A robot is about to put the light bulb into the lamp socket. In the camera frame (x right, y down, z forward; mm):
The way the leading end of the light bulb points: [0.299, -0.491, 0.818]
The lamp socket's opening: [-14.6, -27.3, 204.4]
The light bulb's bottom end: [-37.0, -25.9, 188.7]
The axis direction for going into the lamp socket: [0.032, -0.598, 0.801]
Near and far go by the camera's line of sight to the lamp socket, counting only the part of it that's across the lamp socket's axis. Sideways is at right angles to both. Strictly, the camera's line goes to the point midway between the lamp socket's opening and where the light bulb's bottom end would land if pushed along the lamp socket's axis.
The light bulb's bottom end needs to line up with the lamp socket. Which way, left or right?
Right
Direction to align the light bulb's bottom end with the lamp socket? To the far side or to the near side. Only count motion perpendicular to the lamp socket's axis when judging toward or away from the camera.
Far side
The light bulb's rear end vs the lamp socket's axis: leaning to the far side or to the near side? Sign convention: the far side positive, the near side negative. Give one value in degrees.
-1
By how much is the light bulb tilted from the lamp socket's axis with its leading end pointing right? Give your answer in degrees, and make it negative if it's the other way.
17
